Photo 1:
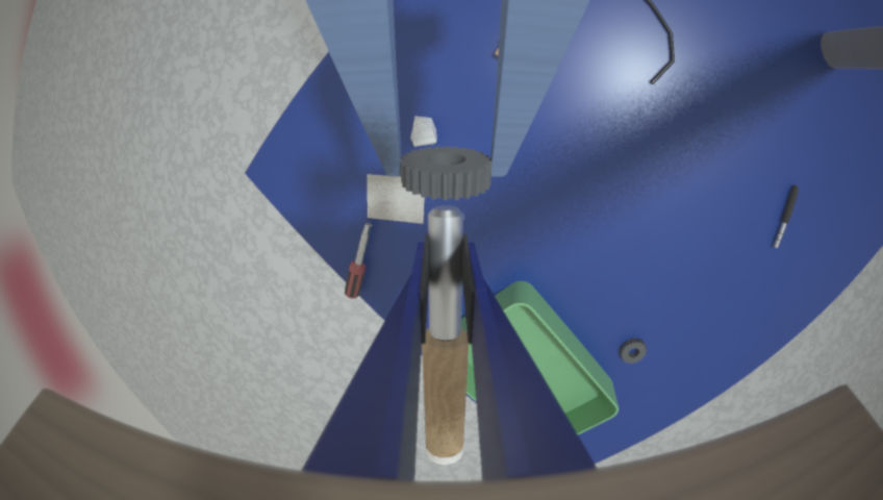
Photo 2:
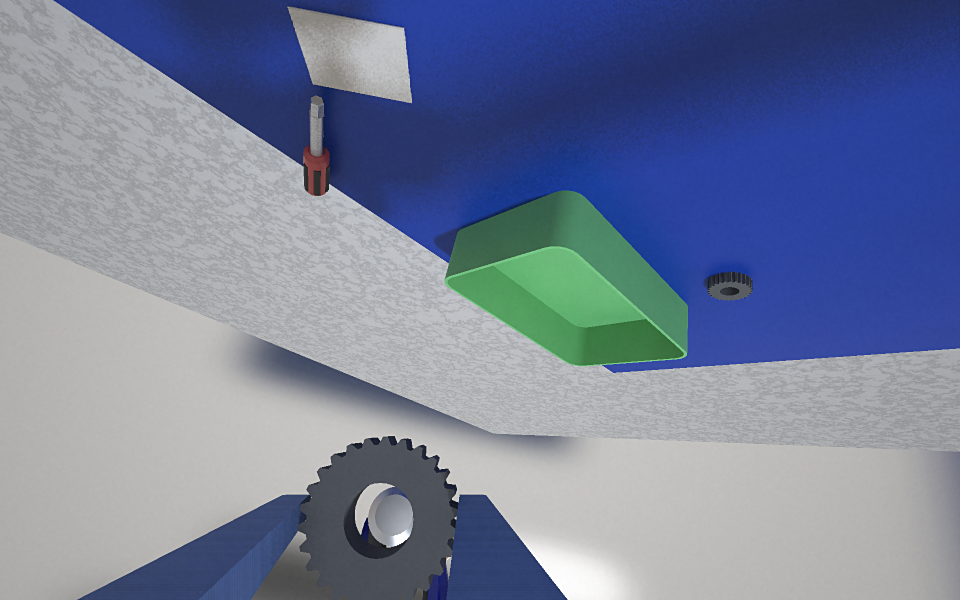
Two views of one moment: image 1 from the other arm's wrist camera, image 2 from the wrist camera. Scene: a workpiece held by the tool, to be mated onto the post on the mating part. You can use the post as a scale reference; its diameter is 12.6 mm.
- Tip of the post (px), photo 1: [445, 208]
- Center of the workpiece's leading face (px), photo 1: [445, 181]
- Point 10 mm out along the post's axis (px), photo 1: [445, 180]
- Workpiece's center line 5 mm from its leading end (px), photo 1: [446, 168]
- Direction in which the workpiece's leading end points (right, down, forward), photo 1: [-0.01, 0.85, 0.53]
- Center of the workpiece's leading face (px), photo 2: [386, 512]
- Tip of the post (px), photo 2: [394, 514]
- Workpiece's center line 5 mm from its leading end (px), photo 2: [382, 516]
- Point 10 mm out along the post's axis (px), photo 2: [386, 510]
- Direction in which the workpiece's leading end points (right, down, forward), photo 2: [-0.01, 0.27, 0.96]
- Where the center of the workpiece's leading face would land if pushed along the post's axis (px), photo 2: [393, 516]
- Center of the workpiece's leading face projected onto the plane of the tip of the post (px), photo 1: [445, 208]
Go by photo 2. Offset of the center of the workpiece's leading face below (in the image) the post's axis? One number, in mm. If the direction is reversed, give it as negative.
0
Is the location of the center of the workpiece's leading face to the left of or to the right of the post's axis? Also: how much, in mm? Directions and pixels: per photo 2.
0 mm
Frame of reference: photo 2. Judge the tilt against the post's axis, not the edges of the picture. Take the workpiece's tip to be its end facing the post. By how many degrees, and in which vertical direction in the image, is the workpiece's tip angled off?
14° up
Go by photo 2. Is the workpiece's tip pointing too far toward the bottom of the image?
No
